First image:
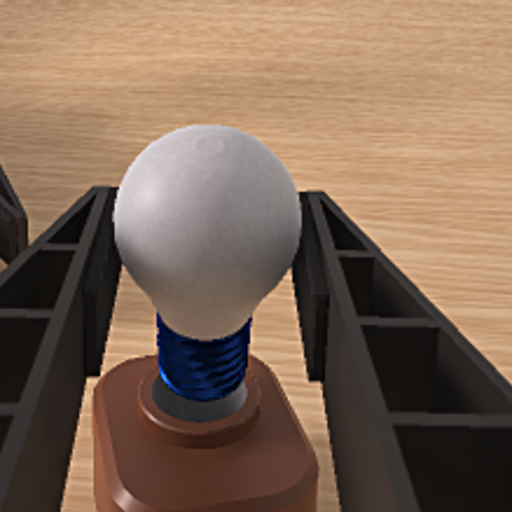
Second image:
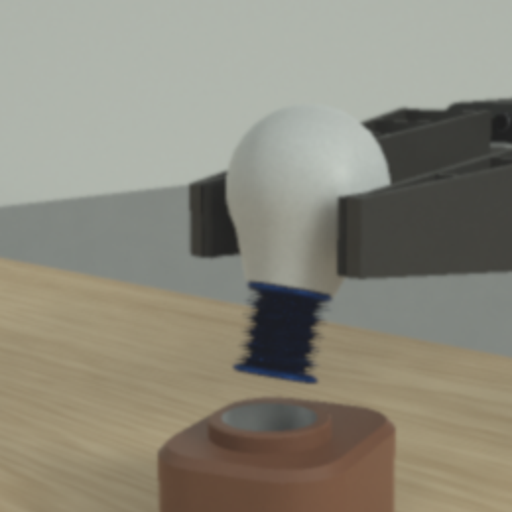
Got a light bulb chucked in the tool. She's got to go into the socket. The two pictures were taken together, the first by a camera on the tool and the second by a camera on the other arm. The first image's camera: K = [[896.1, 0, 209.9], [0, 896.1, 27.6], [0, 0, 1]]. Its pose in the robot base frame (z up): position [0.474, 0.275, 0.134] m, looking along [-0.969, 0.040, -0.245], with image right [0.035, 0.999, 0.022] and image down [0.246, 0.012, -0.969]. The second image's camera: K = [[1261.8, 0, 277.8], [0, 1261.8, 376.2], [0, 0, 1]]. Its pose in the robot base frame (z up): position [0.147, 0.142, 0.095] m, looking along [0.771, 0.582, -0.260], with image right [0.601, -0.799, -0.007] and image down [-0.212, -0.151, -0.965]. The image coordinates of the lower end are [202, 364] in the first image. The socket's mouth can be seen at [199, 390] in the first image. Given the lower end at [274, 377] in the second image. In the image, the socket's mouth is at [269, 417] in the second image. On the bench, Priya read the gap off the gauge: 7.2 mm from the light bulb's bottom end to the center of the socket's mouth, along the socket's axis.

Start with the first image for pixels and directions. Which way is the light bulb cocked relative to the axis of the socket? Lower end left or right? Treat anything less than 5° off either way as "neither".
neither

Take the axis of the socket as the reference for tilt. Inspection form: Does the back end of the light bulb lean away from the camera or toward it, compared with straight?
The back end leans 16.9° toward the camera.

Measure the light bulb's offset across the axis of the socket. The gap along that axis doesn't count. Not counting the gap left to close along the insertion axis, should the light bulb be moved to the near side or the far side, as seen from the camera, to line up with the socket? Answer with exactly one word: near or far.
far

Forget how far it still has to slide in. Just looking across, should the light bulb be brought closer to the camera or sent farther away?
farther away
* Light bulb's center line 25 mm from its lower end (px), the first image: [206, 267]
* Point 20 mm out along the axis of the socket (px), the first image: [201, 295]
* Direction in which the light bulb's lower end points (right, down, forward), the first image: [-0.03, 0.86, 0.52]
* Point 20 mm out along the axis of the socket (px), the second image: [268, 313]
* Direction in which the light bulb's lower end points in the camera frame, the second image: [-0.17, 0.98, 0.03]
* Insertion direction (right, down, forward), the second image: [0.01, 0.97, 0.26]
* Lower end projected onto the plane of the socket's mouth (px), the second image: [275, 413]
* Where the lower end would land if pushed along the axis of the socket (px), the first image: [201, 398]

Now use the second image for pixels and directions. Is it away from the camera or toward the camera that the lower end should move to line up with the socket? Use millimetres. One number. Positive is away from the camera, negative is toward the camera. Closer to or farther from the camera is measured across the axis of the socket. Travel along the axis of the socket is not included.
-2.1
